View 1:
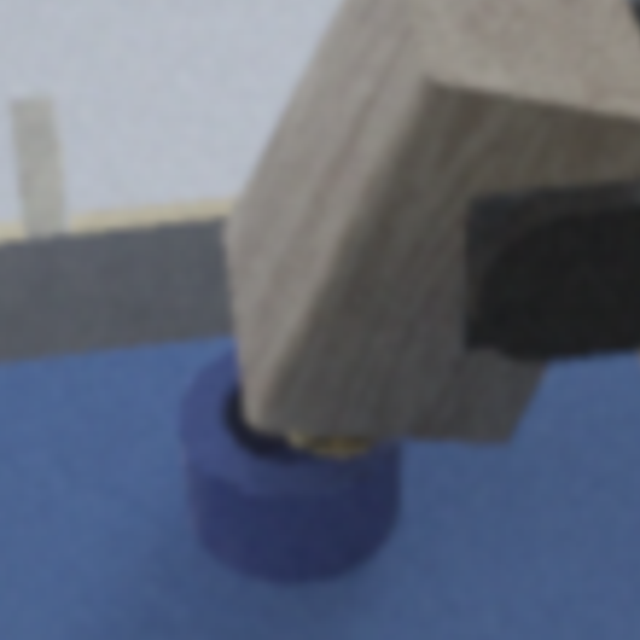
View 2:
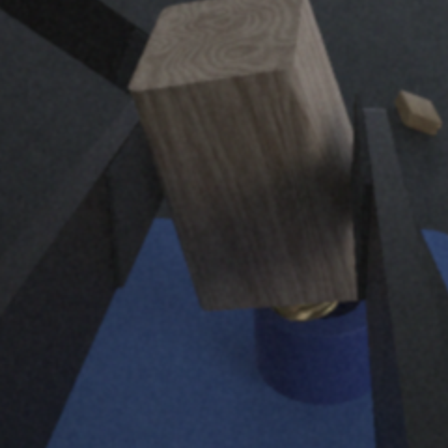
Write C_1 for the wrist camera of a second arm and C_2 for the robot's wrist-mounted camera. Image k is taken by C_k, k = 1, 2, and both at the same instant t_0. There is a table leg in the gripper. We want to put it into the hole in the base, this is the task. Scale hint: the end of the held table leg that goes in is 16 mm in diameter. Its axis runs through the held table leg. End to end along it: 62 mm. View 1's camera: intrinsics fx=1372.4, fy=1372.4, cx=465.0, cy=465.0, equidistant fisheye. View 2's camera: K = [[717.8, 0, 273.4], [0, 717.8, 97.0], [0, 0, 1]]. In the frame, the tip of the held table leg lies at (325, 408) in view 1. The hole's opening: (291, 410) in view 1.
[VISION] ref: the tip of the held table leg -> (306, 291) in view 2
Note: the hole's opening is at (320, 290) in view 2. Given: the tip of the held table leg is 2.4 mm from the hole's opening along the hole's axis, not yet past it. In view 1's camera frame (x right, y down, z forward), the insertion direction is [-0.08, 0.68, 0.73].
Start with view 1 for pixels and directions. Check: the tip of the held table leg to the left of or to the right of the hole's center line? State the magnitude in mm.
Right, 4.2 mm
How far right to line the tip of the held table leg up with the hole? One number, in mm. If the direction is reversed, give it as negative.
-4.2
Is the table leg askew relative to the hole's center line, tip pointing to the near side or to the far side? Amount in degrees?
Far side, 8 deg
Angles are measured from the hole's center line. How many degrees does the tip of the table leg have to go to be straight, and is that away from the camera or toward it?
8°, toward the camera
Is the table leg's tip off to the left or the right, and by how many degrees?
The left, 17°
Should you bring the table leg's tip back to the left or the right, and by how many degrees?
The right, 17°
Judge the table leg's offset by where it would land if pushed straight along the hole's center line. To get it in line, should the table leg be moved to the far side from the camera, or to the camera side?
To the far side from the camera, 2.1 mm.
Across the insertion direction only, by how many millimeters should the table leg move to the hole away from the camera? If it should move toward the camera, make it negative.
+2.1 mm
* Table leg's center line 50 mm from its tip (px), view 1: (477, 110)
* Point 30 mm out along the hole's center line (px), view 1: (289, 218)
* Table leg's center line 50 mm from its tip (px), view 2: (242, 97)
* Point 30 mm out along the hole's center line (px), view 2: (319, 161)
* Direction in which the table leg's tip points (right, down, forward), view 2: [0.24, 0.79, 0.56]
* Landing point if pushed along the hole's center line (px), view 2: (306, 301)
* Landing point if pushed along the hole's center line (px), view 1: (325, 422)
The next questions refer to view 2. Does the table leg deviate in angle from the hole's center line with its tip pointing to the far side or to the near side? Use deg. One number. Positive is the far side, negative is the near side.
15
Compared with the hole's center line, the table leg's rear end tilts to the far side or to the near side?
Near side
